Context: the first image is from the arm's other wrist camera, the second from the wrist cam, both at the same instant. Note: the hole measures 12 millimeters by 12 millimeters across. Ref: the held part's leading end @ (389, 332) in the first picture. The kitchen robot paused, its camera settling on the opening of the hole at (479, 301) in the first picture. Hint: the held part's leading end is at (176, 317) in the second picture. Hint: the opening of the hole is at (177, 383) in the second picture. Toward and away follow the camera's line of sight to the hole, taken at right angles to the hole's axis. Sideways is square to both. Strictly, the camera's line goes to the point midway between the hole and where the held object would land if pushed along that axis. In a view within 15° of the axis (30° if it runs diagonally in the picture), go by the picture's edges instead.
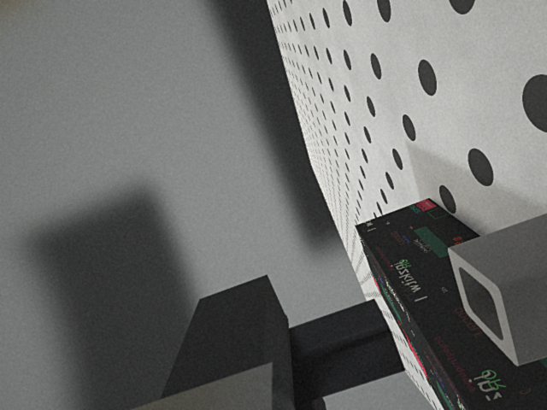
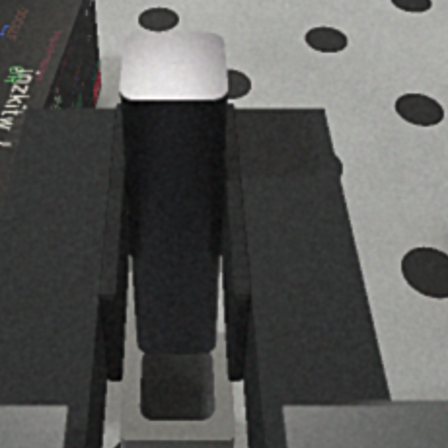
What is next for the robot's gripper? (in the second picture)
It's lined up and straight, so push it straight in.
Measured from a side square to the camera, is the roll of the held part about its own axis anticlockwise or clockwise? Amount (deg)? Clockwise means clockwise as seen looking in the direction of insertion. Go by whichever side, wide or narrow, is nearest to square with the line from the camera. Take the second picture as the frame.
0°
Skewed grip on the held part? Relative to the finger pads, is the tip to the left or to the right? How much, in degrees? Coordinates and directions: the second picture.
0°
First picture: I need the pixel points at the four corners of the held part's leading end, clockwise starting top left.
(372, 295), (390, 328), (407, 375), (388, 336)
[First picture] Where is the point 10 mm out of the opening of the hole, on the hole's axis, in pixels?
(430, 318)
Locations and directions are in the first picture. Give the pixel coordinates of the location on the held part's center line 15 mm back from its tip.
(320, 355)
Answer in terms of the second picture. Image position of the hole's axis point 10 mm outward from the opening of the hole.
(177, 349)
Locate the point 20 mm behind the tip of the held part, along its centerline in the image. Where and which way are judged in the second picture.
(175, 229)
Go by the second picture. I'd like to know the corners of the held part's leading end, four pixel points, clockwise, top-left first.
(139, 283), (213, 283), (217, 353), (136, 354)
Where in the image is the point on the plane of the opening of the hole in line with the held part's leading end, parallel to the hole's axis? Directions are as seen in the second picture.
(176, 383)
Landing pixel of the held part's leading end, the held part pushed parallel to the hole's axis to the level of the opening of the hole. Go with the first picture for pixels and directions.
(480, 302)
